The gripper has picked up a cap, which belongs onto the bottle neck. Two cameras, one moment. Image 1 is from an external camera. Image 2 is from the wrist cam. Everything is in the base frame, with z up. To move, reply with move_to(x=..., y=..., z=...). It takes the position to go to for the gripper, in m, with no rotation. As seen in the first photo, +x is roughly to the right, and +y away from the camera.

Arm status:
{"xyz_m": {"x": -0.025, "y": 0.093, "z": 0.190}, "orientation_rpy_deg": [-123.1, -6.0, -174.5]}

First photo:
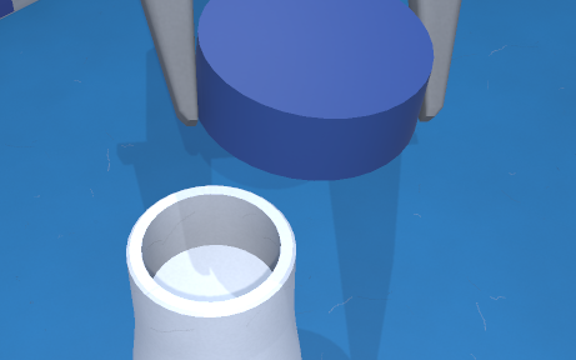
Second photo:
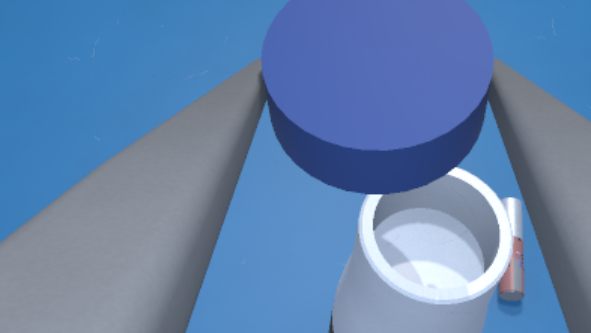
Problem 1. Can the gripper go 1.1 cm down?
move_to(x=-0.025, y=0.093, z=0.179)
